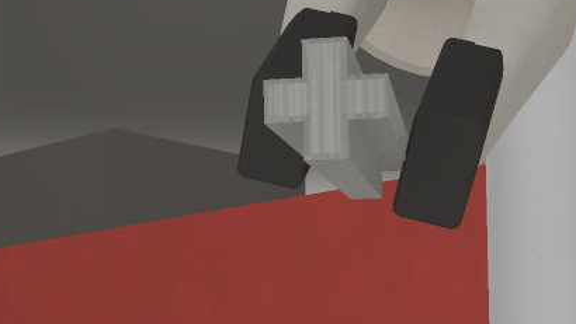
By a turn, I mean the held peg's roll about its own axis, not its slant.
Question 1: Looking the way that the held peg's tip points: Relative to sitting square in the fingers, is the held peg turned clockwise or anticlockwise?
Clockwise
